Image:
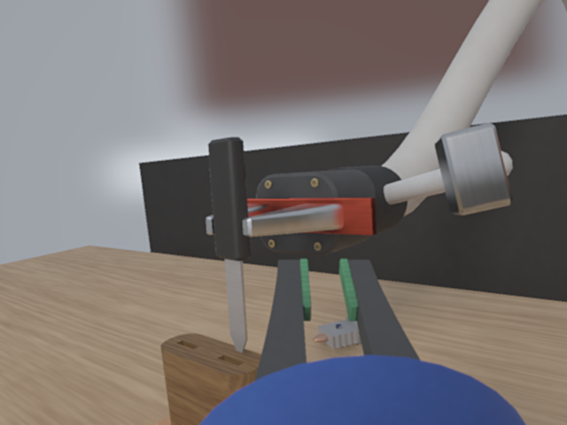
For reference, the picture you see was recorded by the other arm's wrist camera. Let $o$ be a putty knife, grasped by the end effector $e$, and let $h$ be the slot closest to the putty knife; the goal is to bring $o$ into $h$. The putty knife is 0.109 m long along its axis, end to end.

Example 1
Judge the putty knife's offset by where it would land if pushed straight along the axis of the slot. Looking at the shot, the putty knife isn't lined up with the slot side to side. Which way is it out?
Right
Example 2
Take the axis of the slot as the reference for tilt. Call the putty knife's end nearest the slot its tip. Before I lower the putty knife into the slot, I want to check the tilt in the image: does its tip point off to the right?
No
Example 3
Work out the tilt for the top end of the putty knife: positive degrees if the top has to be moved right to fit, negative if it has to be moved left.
-2°
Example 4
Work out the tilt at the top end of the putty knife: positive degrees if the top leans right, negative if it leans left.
+2°
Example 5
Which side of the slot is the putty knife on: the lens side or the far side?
the far side
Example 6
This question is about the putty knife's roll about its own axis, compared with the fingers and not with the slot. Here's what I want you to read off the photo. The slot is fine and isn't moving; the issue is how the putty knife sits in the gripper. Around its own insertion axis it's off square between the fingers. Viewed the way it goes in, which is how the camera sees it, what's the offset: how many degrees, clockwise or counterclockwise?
10 degrees clockwise
